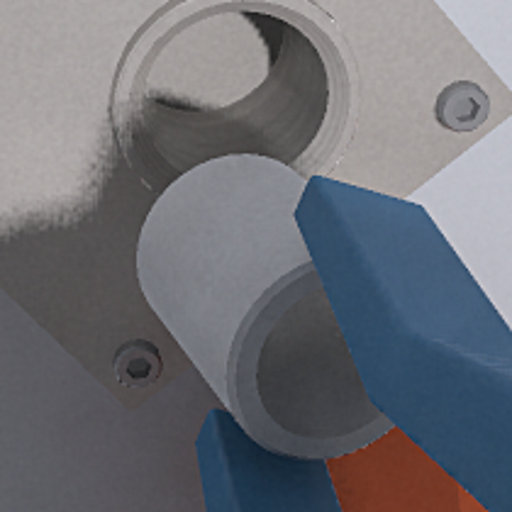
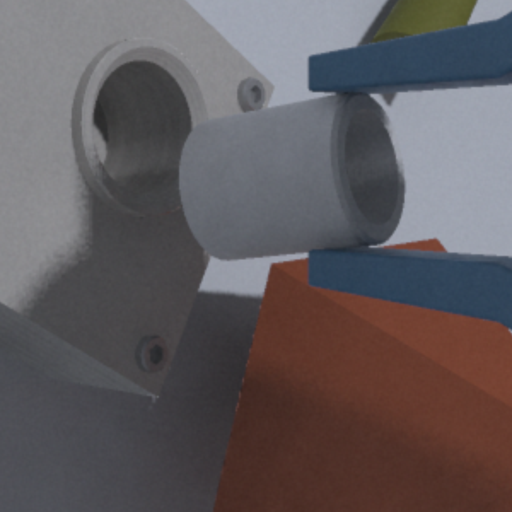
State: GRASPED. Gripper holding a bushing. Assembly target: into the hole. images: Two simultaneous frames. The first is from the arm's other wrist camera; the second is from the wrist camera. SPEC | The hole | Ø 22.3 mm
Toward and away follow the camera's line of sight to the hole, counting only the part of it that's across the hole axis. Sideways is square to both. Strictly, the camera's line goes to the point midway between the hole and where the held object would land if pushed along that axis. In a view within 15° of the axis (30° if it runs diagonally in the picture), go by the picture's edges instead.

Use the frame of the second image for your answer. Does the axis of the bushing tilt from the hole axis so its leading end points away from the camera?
no
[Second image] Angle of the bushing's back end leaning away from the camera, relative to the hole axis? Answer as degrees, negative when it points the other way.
10
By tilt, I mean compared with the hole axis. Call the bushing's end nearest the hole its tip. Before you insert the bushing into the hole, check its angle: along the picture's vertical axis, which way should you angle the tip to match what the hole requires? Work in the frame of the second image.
Up
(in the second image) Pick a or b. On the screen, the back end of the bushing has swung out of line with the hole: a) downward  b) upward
b
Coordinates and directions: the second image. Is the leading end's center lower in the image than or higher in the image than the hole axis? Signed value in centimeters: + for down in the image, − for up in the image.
1.05
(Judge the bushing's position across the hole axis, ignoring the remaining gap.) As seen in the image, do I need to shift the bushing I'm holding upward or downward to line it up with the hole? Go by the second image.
upward
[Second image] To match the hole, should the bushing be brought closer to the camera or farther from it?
Farther
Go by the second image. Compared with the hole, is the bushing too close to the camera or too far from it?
Too close
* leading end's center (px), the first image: (230, 247)
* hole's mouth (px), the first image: (239, 106)
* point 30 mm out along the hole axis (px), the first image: (303, 226)
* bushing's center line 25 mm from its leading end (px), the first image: (334, 359)
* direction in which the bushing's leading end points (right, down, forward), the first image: [-0.24, -0.27, 0.93]
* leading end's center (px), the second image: (221, 189)
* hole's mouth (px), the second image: (152, 126)
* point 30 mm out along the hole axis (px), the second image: (295, 114)
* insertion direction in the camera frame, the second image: [-0.69, 0.03, 0.72]
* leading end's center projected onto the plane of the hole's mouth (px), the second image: (151, 191)
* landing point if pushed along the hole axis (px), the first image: (203, 183)
